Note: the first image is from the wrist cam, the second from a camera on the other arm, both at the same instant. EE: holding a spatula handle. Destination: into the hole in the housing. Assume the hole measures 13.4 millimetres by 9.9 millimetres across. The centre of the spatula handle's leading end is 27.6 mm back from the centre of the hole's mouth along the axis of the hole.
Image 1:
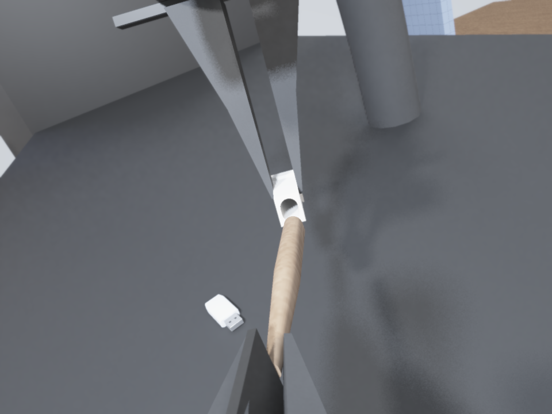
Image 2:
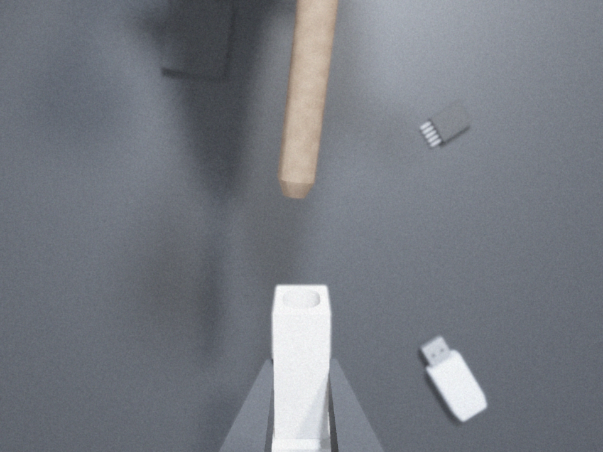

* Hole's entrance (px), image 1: [289, 209]
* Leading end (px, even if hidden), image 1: [295, 224]
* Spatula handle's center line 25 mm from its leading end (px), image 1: [291, 248]
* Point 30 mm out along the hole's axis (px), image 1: [292, 229]
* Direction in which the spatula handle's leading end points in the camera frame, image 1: [0.10, -0.37, 0.92]
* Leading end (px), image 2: [293, 195]
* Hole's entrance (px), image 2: [301, 298]
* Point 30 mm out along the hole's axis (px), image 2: [301, 184]
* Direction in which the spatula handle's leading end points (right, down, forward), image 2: [-0.12, 0.97, 0.22]
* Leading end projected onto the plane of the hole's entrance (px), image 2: [294, 300]
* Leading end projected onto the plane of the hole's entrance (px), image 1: [292, 206]

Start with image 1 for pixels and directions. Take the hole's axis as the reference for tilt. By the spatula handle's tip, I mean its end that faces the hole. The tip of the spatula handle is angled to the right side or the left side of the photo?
It is angled to the right side.

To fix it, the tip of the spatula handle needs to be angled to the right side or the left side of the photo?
It needs to be angled to the left side.

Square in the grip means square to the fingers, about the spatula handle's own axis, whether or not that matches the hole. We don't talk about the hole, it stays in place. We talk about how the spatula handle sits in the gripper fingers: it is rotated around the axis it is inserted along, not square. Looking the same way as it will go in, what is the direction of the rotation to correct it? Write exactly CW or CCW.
CW

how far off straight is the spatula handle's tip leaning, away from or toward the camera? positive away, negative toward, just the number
-2°

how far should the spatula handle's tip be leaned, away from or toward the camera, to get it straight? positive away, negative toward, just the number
+2°

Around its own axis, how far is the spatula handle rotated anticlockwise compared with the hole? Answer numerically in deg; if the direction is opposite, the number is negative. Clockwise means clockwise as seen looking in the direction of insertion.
6

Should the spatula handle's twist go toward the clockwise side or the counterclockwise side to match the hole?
clockwise

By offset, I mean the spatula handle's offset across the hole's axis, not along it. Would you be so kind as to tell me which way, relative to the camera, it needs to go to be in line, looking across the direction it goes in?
Away from the camera

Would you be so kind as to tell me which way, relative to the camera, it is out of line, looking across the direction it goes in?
Toward the camera

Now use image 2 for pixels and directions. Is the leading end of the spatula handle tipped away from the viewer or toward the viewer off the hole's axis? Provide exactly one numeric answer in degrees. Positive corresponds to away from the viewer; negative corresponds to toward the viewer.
-1

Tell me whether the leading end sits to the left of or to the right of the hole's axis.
Left

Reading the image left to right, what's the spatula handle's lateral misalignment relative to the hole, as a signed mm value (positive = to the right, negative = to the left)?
-1.8 mm
